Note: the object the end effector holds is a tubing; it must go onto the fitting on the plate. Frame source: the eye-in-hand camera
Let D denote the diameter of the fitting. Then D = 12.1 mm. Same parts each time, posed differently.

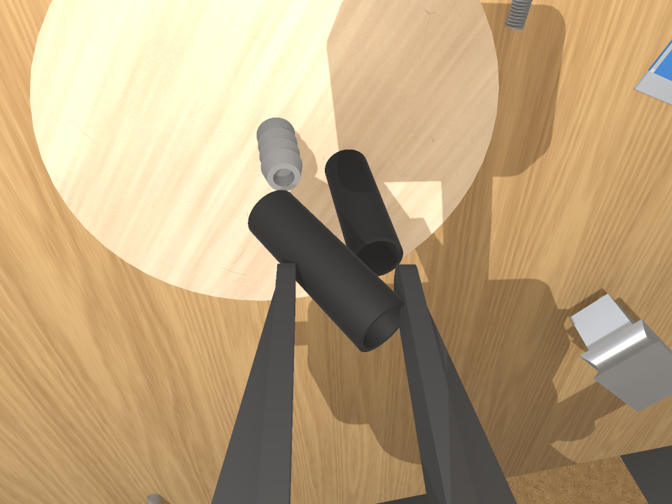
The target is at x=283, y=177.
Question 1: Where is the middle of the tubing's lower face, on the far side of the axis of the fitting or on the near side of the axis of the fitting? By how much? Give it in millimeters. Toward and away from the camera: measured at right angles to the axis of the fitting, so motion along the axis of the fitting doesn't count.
Far side, 1.6 mm
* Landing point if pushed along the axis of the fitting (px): x=267, y=185
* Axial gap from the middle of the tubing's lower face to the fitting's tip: 12.6 mm

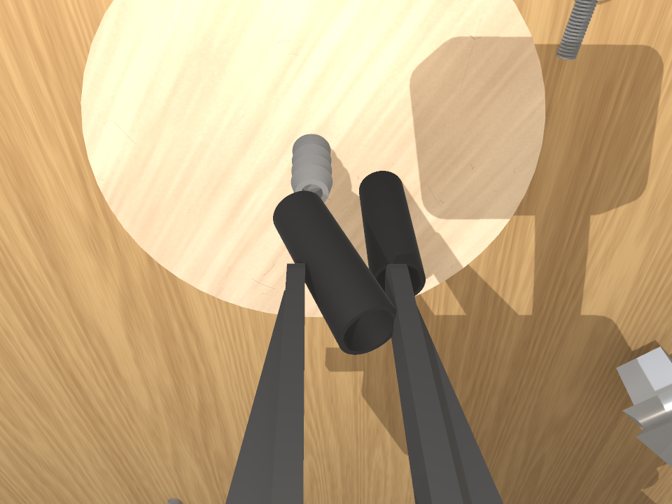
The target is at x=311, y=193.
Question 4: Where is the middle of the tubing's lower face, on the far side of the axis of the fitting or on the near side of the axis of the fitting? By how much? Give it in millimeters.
Far side, 2.3 mm
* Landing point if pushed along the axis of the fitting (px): x=298, y=200
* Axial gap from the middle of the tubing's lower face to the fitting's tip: 6.2 mm

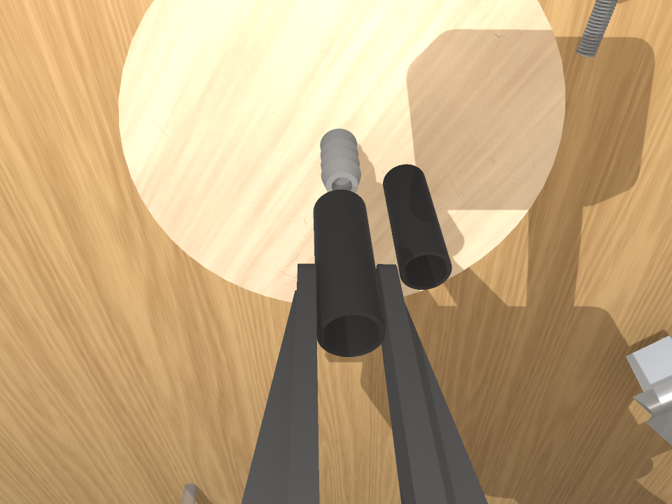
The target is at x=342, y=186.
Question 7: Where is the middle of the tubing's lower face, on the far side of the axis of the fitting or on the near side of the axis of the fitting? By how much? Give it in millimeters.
Far side, 1.0 mm
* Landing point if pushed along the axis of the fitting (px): x=338, y=189
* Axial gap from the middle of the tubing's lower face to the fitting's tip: 10.8 mm

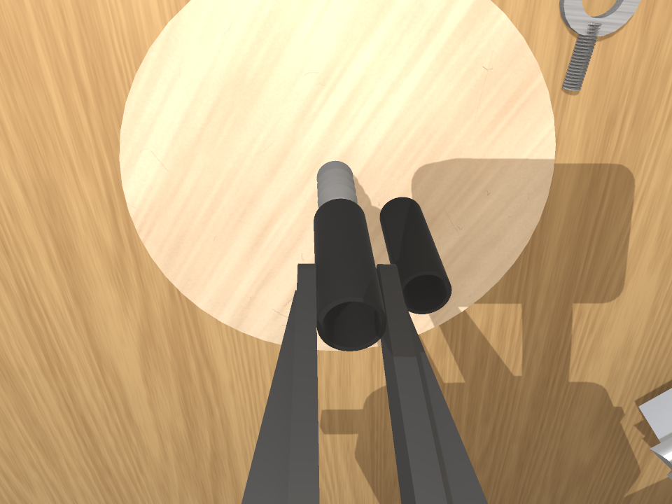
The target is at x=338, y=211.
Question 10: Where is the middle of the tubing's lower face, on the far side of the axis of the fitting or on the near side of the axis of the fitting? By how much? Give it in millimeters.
Near side, 0.2 mm
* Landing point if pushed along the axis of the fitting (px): x=338, y=210
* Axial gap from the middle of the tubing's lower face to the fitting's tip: 6.6 mm

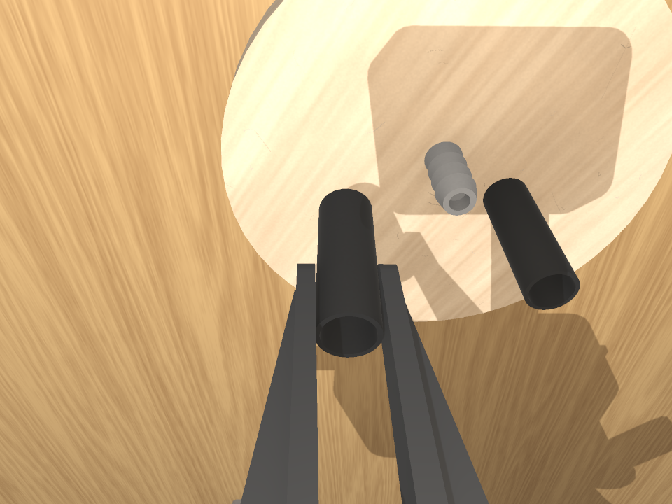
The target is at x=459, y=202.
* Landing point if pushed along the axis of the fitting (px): x=345, y=206
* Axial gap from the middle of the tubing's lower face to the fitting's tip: 1.7 mm

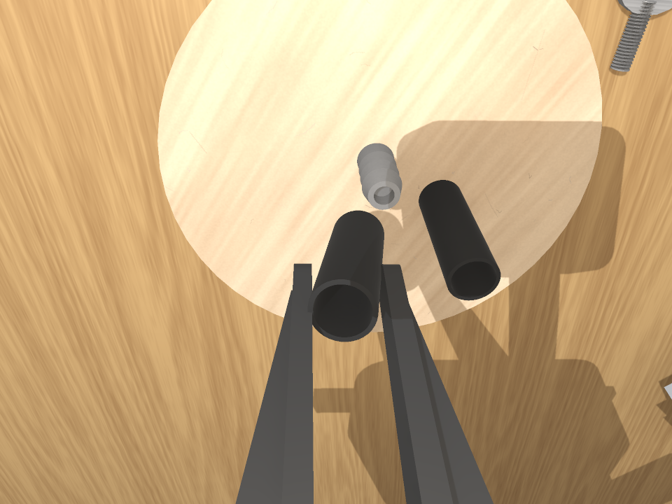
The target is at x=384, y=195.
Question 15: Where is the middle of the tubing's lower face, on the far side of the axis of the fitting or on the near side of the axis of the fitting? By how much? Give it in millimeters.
Far side, 6.6 mm
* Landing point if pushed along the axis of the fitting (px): x=356, y=221
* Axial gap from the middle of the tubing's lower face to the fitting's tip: 7.4 mm

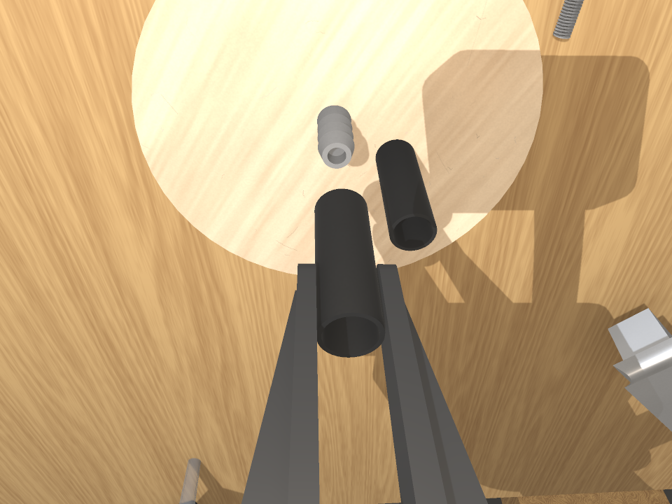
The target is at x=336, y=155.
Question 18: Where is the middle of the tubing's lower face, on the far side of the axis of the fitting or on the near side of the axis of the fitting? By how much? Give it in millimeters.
0.0 mm
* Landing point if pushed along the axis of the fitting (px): x=336, y=155
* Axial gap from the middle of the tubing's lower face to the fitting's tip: 28.9 mm

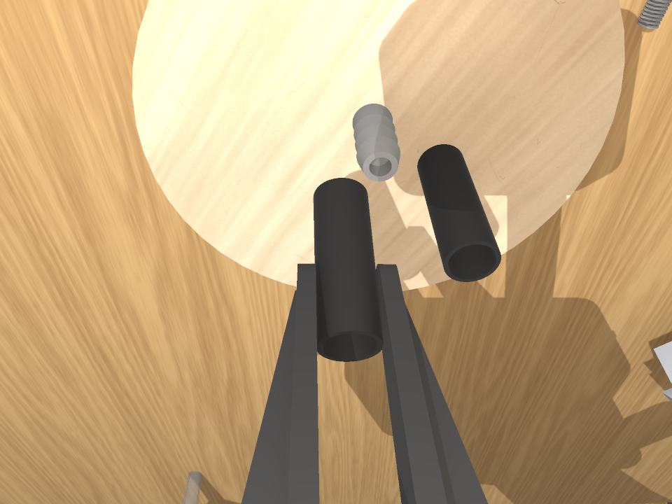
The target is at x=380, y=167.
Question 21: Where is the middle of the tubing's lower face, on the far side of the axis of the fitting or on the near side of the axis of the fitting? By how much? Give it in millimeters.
Far side, 5.8 mm
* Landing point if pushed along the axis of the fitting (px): x=340, y=190
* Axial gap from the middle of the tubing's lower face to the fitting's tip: 2.9 mm
